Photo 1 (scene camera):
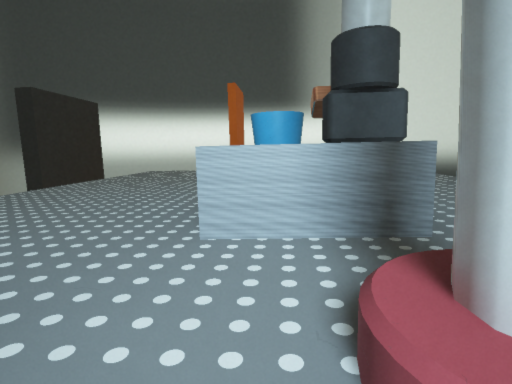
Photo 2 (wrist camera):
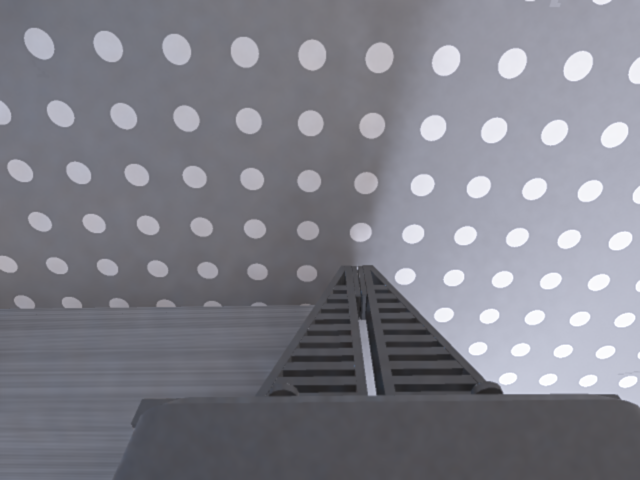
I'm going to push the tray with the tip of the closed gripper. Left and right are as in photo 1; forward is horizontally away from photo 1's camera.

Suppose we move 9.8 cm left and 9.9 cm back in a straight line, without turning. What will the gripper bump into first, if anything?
The tray
